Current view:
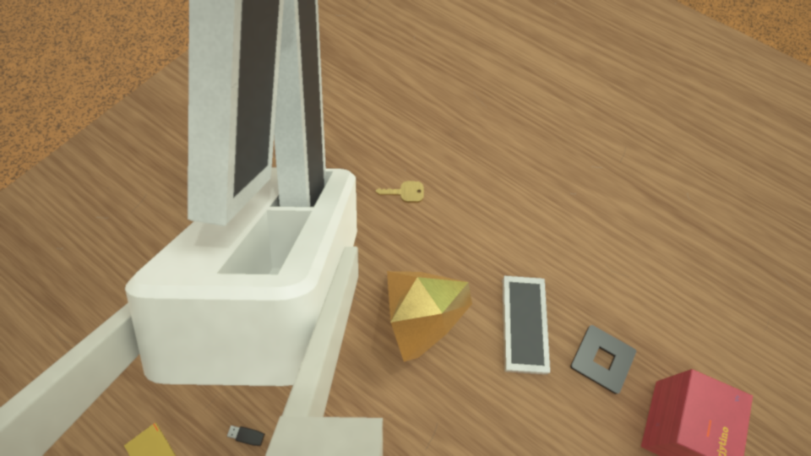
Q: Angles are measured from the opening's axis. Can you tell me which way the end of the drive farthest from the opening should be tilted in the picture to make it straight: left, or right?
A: Left

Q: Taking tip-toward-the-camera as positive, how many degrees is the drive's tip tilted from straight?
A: -4 degrees

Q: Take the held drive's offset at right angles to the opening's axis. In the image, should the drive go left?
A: No

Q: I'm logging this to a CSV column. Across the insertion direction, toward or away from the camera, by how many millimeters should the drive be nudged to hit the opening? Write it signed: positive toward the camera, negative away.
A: 5.2

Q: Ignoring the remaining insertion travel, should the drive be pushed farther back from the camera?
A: No.
